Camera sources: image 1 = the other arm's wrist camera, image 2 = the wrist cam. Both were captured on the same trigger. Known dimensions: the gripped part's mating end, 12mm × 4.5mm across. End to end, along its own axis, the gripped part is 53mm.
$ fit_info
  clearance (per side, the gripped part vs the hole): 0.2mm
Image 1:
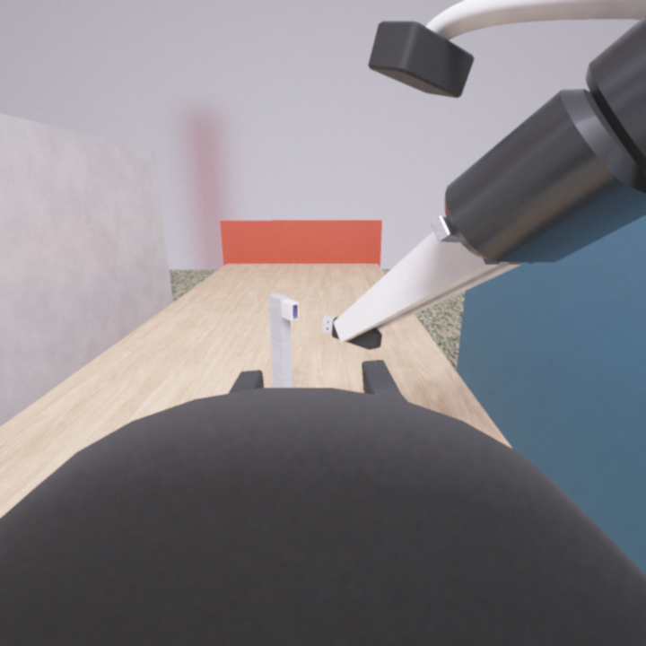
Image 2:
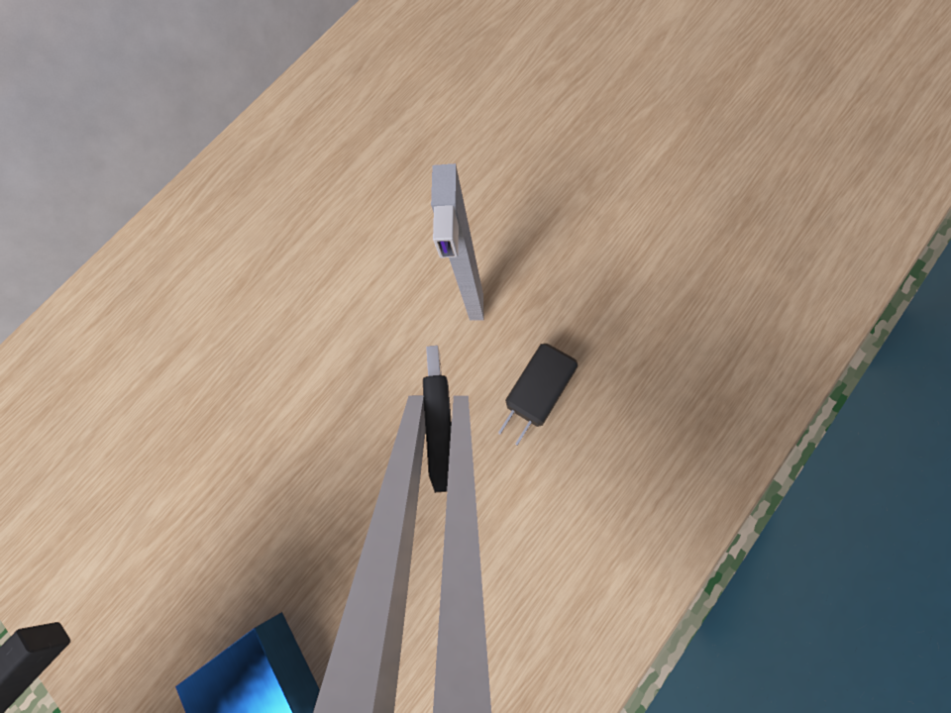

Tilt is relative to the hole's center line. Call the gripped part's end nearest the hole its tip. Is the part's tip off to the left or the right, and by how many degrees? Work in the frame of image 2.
The left, 6°
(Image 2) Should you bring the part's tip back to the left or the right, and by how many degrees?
The right, 6°
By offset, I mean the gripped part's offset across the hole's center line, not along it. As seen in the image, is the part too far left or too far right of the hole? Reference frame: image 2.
Too far left
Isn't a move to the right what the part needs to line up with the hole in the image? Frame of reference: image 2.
Yes
